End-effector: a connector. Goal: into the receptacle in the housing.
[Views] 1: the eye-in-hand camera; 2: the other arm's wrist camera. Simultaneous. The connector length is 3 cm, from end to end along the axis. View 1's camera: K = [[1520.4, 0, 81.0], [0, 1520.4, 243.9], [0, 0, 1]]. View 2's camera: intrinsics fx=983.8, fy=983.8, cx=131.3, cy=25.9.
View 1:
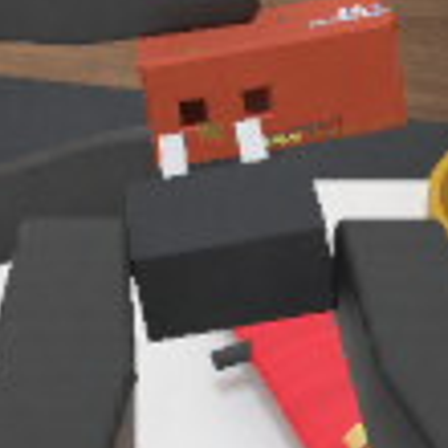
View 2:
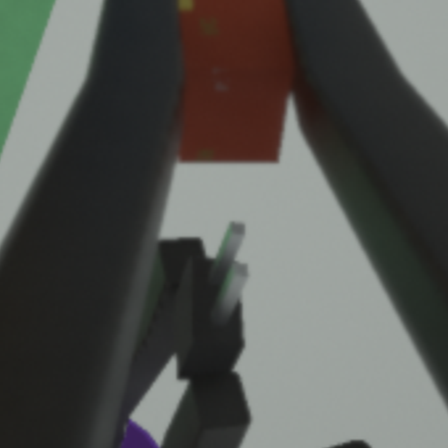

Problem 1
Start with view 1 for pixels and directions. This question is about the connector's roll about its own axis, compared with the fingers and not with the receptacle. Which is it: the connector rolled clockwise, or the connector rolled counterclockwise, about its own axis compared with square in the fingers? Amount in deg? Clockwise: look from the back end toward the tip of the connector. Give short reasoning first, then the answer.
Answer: Across its tip, its midline runs from [160, 147] to [259, 128]
Square in the fingers, that would run from [159, 138] to [260, 138]
So it's rolled about 12° counterclockwise
=> 12° counterclockwise

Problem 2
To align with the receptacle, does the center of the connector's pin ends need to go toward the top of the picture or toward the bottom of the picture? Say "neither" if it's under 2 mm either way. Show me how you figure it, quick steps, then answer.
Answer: Tip at [209, 138], receptacle at [225, 108]
Gap along the axis ≈ 30.3 mm
Pushed straight in, it lands at [198, 73]
Its miss has a component of 35.0 px toward the top of the picture
Scale that way ≈ 7.95 px/mm
Offset = 35.0 / 7.95 = 4.4 mm
=> Down

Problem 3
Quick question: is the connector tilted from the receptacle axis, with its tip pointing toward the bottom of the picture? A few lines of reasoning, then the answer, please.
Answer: Tip at [209, 138]
20 mm back along its center line: [225, 230]
If it were straight, that would be at [219, 195]
The difference has a component of 35.8 px toward the bottom of the picture
At about 10.36 px/mm, that's 35.8 / 10.36 = 3.5 mm
Its back end leans asin(3.5 / 20) = 10° that way, so its tip points toward the top of the picture
=> No
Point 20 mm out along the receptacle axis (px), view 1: [235, 152]
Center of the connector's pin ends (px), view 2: [239, 248]
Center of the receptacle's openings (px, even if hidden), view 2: [219, 114]
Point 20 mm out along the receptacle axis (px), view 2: [211, 198]
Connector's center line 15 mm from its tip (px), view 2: [217, 296]
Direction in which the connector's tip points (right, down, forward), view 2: [0.18, -0.71, -0.68]
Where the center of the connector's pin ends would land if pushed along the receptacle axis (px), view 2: [255, 127]
